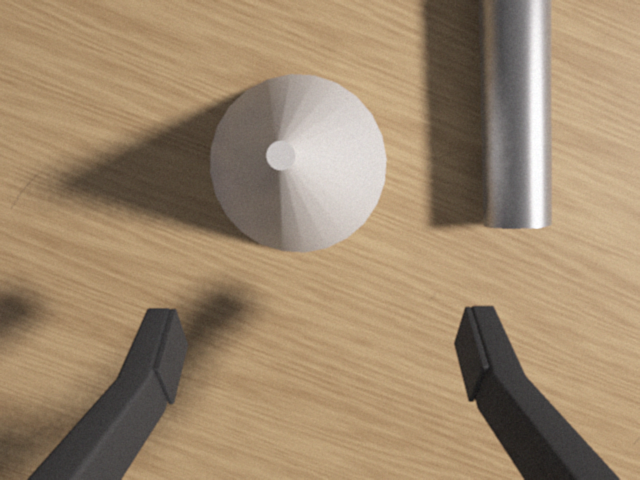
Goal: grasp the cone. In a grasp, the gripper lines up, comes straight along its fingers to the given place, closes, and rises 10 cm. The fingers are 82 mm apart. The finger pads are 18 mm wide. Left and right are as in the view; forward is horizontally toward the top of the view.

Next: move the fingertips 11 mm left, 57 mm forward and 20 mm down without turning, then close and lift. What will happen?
It's held firmly, and lifts cleanly.

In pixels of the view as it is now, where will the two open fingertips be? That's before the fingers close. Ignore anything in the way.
(159, 137) and (413, 135)

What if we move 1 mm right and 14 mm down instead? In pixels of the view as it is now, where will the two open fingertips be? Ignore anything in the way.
(199, 313) and (450, 311)

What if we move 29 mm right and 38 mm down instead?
(288, 295) and (506, 294)
